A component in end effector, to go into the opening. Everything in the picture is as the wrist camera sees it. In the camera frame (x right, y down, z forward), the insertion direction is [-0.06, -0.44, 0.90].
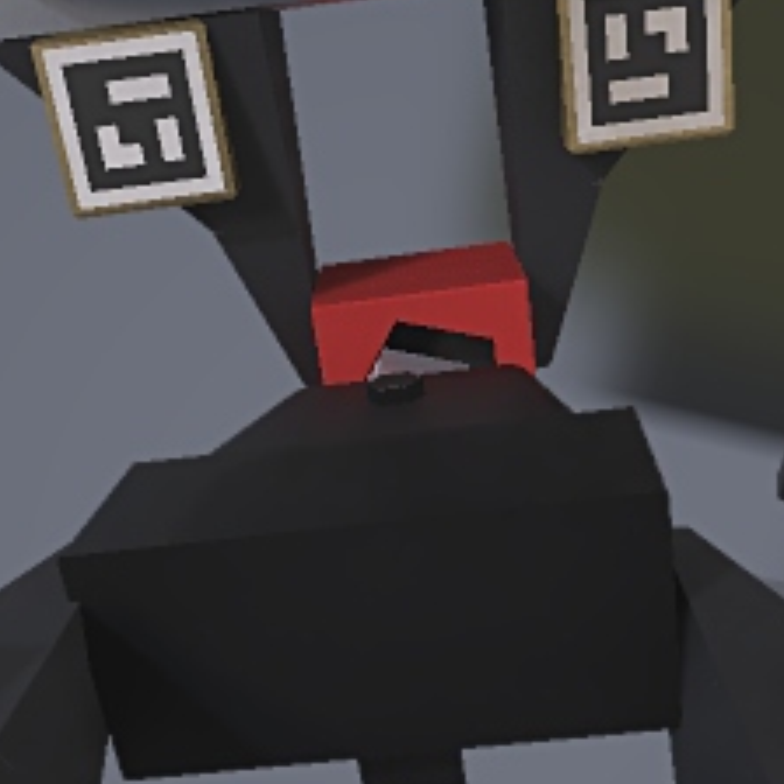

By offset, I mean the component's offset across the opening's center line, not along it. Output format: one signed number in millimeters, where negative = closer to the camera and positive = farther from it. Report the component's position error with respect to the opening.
0.8

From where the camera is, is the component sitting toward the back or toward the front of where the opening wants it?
back

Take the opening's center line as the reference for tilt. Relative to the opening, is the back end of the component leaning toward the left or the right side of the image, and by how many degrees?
Toward the left side, 4 degrees

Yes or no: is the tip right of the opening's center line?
No

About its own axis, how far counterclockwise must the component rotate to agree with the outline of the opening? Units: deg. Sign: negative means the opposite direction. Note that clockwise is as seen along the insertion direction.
0
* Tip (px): [417, 410]
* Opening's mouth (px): [432, 395]
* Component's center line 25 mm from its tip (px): [403, 495]
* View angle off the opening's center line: 17 degrees
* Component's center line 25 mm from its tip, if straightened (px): [423, 490]
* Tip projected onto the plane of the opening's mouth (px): [416, 403]
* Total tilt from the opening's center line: 4 degrees
